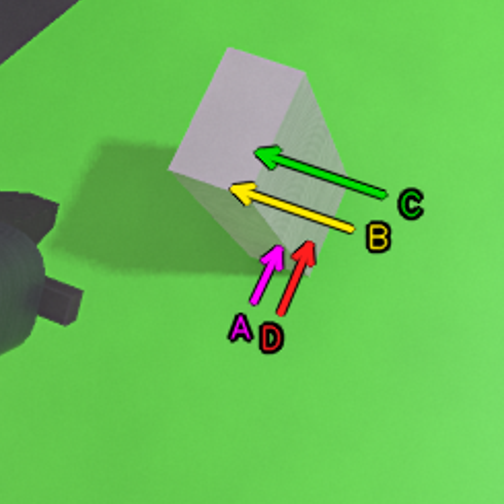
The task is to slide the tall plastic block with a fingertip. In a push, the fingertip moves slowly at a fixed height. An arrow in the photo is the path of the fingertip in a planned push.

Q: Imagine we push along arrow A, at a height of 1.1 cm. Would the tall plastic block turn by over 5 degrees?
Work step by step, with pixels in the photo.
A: The push goes from (253, 301) to (278, 249).
In the photo, it goes mostly up.
The center of mass is at (273, 176). Projected to the push's height, it's at (296, 211).
The push's line passes through the center of mass.
Pushing up, through the center of mass, slides it with almost no turn.
Answer: No.
